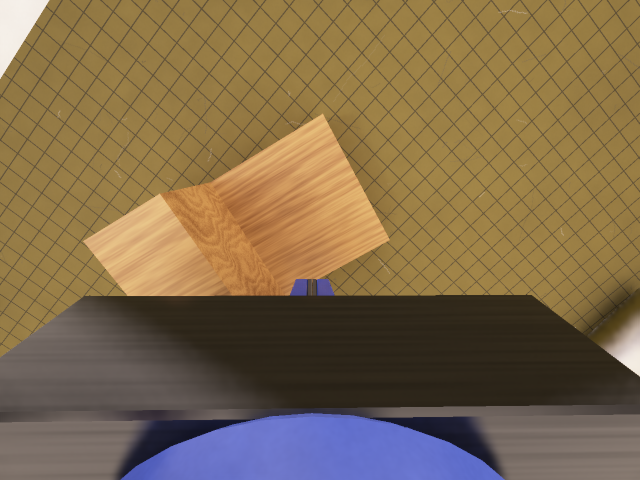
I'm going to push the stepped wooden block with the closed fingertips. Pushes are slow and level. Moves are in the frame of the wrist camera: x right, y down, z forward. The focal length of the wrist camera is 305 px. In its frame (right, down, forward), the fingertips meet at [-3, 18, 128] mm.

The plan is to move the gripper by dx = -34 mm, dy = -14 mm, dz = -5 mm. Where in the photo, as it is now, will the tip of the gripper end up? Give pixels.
[228, 250]

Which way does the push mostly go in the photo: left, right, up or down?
left

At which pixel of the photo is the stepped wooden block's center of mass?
[250, 244]

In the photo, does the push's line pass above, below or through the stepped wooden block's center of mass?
Below it

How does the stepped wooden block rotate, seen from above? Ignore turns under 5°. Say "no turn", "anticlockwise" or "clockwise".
clockwise

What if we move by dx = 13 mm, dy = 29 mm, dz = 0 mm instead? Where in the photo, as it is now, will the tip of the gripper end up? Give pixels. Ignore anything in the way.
[342, 353]

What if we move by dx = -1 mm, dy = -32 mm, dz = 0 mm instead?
[310, 207]

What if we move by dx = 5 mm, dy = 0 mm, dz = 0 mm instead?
[325, 283]
